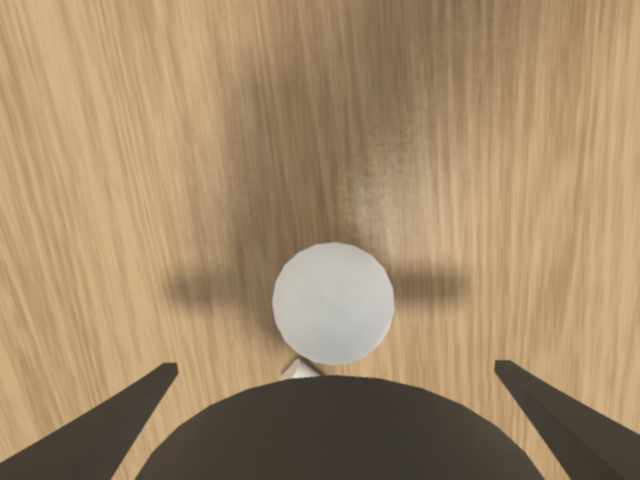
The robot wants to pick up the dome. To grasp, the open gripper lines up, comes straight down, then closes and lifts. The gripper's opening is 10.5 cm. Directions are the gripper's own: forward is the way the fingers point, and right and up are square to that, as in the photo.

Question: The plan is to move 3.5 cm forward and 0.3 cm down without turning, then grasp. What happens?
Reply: It slips out of the fingers as they lift.

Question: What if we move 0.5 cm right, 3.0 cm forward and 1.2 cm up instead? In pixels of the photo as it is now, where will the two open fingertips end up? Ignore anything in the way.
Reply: [219, 299] and [471, 295]

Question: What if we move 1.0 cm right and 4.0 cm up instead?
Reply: [193, 252] and [540, 245]

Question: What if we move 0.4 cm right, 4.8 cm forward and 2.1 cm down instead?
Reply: [235, 347] and [448, 344]

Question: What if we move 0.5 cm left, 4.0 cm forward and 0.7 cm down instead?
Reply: [208, 328] and [436, 325]

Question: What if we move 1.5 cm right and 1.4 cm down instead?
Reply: [225, 404] and [536, 403]

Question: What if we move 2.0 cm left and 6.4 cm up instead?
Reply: [87, 177] and [444, 167]
